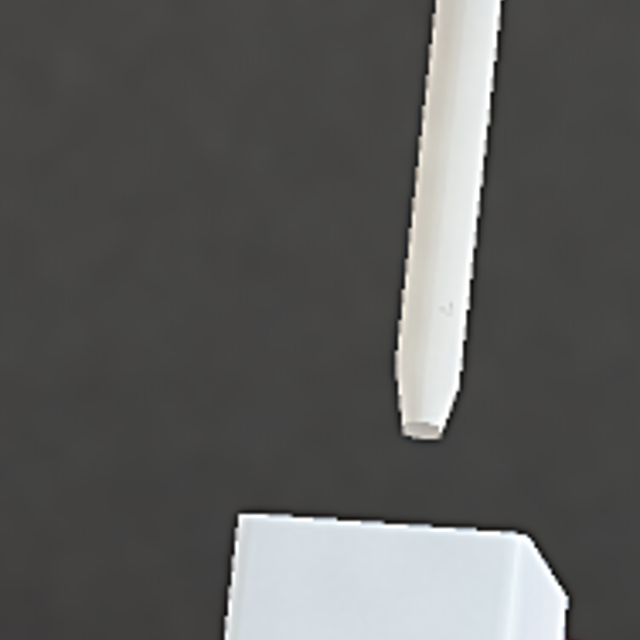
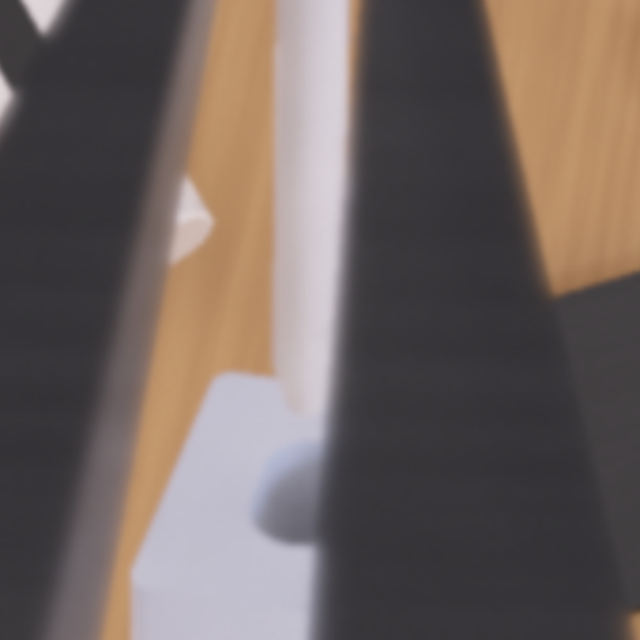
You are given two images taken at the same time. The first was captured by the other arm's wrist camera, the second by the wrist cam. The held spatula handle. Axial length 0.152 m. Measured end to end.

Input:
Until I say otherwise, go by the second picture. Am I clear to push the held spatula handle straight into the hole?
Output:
Not yet. Twist the held spatula handle 9.8 degrees clockwise, as seen from its back end. Then push it straight in.
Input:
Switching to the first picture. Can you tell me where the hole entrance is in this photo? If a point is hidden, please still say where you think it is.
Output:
(412, 560)
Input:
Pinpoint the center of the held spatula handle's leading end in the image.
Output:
(421, 430)
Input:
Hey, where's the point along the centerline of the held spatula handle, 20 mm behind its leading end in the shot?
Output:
(451, 158)
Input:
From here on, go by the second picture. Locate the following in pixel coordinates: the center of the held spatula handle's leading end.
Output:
(306, 393)
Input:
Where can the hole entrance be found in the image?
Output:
(310, 491)
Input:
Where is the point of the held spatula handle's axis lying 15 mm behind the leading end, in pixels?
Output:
(309, 210)
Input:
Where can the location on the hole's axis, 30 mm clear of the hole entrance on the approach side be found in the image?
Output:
(316, 128)
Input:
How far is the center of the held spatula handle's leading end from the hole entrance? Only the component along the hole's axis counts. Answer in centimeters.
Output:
0.93 cm
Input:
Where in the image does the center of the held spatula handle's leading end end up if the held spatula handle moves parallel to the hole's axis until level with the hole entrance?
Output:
(305, 500)
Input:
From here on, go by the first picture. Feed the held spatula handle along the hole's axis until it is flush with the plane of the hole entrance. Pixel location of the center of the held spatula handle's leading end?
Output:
(407, 557)
